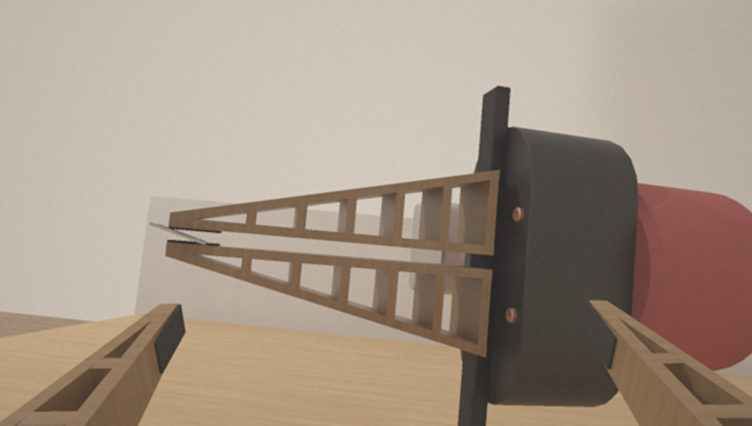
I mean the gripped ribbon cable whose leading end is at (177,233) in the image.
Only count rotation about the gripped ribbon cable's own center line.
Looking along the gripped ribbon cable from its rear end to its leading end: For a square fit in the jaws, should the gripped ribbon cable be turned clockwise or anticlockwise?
clockwise
